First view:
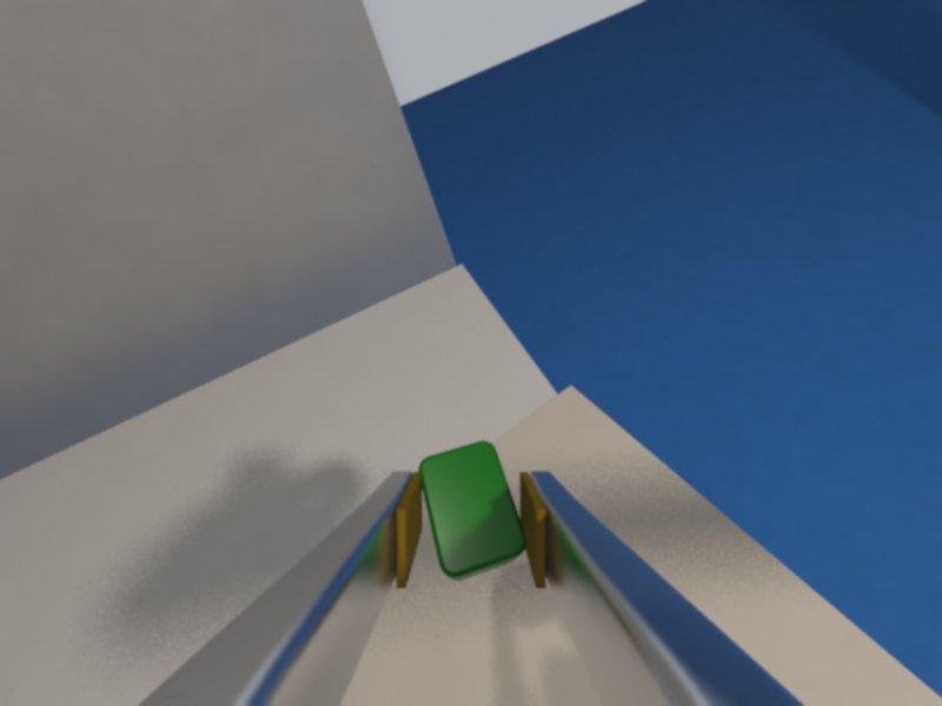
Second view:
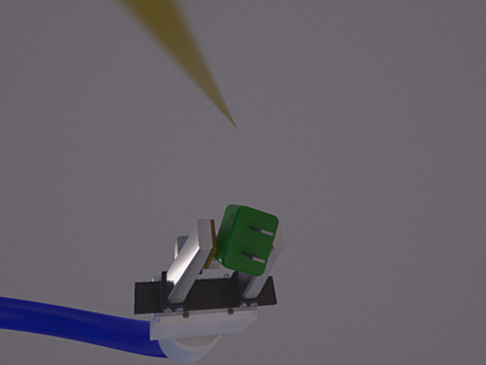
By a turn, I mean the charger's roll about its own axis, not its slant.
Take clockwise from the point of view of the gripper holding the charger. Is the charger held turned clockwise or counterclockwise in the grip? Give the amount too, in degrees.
Counterclockwise, 17 deg
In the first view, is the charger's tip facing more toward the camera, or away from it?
Away
